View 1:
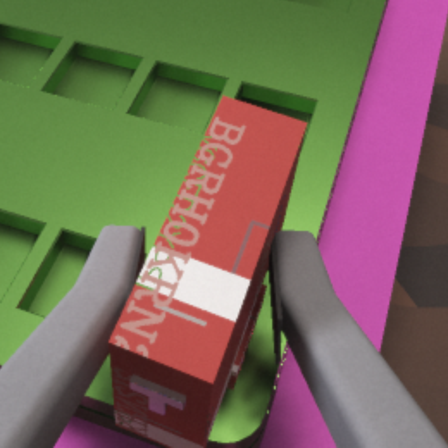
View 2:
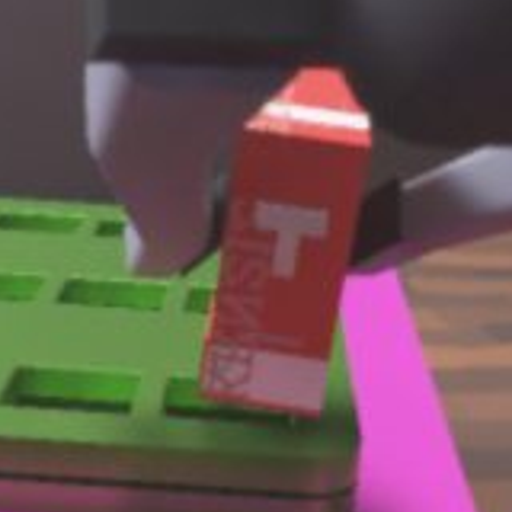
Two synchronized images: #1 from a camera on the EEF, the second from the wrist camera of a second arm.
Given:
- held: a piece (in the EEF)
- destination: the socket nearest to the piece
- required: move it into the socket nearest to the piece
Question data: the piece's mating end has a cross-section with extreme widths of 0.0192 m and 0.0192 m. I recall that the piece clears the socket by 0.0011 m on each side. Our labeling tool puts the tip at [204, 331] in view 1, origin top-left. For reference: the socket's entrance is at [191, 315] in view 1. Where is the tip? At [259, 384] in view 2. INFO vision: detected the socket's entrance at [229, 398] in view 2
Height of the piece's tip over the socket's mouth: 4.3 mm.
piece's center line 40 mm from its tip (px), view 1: [216, 237]
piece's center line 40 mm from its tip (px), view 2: [299, 136]
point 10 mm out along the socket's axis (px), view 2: [233, 340]
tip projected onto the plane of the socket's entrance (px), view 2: [257, 410]
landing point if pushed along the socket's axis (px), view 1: [204, 341]
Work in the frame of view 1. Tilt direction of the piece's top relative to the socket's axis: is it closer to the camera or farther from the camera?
closer
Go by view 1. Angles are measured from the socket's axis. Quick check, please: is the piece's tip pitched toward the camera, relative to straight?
No
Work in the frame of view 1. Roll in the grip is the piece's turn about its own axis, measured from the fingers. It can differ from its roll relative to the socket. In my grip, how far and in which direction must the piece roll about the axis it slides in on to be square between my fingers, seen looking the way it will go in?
19° counterclockwise
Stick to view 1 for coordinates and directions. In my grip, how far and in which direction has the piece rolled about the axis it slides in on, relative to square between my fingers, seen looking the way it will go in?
19° clockwise
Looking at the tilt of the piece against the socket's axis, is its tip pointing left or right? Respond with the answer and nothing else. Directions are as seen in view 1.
left
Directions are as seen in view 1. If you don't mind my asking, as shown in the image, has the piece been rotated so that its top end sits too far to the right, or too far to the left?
Its top end sits 3° too far to the right.
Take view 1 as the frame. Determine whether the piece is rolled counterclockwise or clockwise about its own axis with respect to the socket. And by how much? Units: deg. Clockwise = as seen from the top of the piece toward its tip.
clockwise, 1°
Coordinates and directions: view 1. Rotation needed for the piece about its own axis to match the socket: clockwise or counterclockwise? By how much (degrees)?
counterclockwise, 1°
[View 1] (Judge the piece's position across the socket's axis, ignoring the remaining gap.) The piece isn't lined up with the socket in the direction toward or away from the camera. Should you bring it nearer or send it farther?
Farther
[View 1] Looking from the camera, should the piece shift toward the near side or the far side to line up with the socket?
Far side
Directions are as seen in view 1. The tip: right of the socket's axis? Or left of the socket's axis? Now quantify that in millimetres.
right, 2.8 mm
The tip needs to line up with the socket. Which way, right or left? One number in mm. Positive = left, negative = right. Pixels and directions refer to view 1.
2.8
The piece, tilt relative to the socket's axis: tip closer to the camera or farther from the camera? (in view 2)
farther
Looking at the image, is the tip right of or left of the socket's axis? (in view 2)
right
